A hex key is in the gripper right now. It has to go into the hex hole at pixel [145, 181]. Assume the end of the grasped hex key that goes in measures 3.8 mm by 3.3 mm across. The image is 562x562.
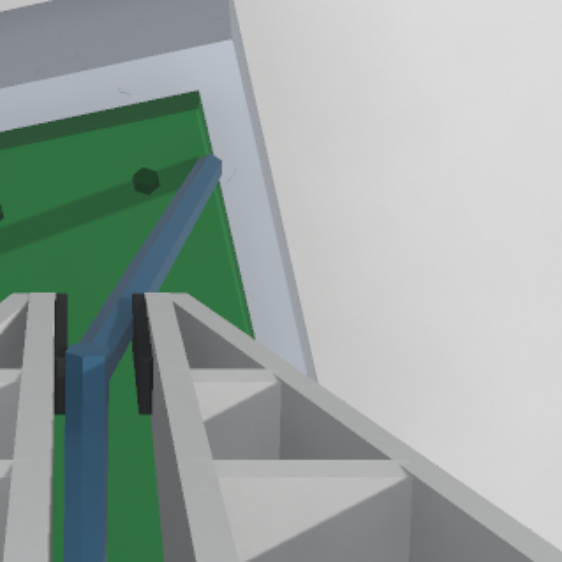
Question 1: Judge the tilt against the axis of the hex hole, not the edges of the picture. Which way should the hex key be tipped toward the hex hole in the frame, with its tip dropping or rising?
rising
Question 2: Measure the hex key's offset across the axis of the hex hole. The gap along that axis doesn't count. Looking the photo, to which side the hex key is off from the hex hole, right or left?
Right
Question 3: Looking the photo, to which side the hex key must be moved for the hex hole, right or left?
Left
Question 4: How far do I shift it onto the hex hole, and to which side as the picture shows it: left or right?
8.8 mm to the left
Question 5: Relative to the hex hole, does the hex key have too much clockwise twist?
Yes.
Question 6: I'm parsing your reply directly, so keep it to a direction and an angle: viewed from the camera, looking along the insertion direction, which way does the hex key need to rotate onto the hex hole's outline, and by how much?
counterclockwise 13°
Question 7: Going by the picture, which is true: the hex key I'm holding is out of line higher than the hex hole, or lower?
higher
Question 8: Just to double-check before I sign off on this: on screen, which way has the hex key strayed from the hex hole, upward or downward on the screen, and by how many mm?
Upward, 2.6 mm
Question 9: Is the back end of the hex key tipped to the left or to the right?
left
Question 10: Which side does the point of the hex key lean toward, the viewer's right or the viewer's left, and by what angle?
The viewer's right, 7°
